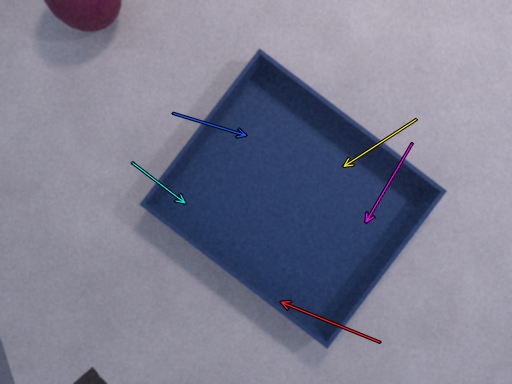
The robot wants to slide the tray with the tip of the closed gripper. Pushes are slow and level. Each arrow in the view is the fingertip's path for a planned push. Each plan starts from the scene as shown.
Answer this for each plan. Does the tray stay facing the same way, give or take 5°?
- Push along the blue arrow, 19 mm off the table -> No.
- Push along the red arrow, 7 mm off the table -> No.
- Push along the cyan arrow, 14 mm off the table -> No.
